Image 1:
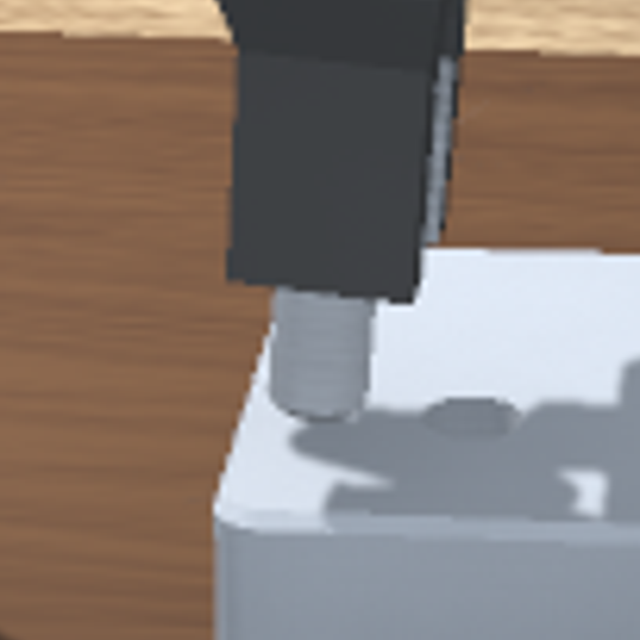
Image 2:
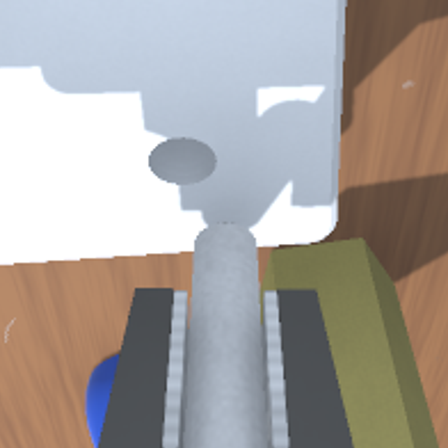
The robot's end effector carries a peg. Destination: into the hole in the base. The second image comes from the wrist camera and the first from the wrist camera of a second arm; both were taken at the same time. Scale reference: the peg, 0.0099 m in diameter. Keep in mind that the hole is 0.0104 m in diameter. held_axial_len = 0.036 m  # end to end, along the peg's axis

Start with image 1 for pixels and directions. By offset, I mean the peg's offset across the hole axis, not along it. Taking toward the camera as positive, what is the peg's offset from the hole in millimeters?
4.2 mm

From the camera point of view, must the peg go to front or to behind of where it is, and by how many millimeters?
To behind, 4.2 mm

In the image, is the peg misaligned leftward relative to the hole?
Yes

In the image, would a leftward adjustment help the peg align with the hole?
No

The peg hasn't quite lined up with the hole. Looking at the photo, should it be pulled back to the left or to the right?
It should be pulled back to the right.

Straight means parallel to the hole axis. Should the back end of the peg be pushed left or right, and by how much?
Left, 5°

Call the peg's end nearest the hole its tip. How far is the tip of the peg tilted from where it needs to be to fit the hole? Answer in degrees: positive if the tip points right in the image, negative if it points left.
-5°
